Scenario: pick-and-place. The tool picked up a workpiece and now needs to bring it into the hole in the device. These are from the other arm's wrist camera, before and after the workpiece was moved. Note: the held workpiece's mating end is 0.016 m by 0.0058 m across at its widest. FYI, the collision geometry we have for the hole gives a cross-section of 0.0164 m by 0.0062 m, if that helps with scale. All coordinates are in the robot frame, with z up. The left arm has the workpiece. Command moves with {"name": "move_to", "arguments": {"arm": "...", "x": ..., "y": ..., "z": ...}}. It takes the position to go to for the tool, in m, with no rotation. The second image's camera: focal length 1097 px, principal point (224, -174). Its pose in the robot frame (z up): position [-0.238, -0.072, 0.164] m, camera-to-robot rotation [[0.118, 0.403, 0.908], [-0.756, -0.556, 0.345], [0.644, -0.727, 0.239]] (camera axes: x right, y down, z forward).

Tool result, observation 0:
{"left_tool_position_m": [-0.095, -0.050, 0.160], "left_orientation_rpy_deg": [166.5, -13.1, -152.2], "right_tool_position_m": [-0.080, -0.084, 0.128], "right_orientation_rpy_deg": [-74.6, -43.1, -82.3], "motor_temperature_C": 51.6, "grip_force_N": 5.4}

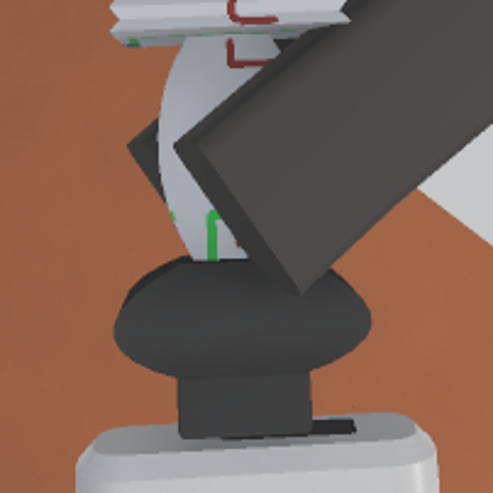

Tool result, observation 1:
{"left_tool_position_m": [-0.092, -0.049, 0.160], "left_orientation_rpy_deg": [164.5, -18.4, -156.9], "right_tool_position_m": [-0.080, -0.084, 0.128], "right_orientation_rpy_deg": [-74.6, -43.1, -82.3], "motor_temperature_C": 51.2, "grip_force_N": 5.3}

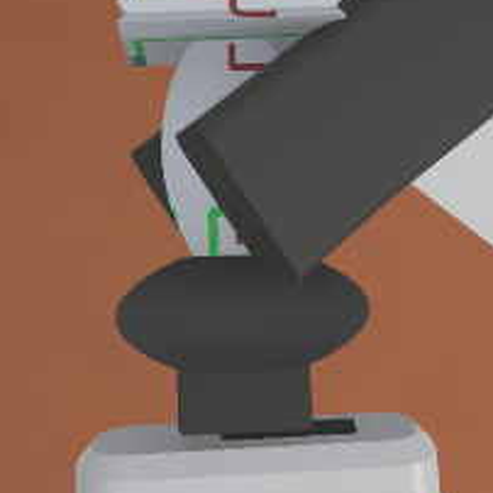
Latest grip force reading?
5.3 N
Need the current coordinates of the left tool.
[-0.092, -0.049, 0.160]
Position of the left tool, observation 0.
[-0.095, -0.050, 0.160]
